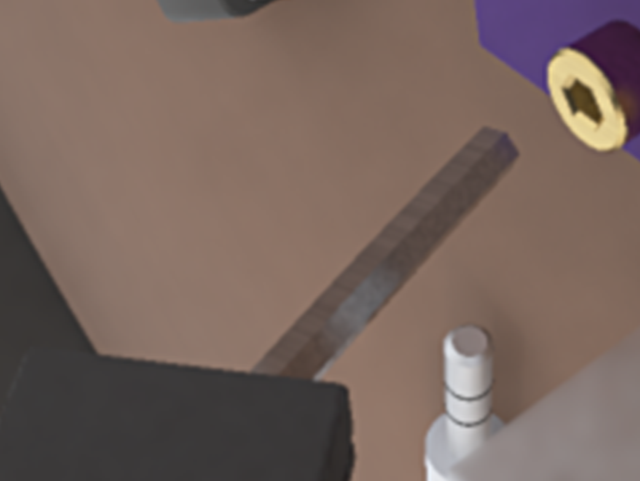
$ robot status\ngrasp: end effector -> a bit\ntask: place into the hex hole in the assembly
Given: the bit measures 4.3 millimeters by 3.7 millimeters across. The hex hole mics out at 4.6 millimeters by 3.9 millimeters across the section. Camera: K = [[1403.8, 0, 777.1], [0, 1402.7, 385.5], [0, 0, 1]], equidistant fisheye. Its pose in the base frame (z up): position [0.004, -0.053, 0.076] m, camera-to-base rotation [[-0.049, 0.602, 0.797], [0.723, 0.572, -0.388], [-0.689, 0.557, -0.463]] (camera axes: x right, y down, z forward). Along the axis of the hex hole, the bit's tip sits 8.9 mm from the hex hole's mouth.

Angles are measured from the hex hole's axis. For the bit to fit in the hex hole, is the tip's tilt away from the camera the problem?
Yes
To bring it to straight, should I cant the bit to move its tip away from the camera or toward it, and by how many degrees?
Tip toward the camera, 13°
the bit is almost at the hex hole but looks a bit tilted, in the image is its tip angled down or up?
its tip is angled up.
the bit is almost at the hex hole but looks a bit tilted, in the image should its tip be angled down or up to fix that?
its tip should be angled down.
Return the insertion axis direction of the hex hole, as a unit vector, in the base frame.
[0.00, 0.00, -1.00]
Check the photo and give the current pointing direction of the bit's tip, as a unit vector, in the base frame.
[0.04, -0.30, -0.95]
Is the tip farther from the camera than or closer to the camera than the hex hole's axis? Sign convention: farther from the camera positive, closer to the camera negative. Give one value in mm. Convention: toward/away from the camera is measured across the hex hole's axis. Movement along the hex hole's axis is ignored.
-1
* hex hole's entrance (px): (582, 103)
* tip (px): (499, 145)
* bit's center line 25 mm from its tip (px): (303, 355)
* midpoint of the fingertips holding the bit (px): (206, 451)
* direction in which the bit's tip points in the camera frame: [0.44, -0.68, 0.59]
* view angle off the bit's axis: 54°
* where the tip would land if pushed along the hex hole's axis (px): (584, 93)
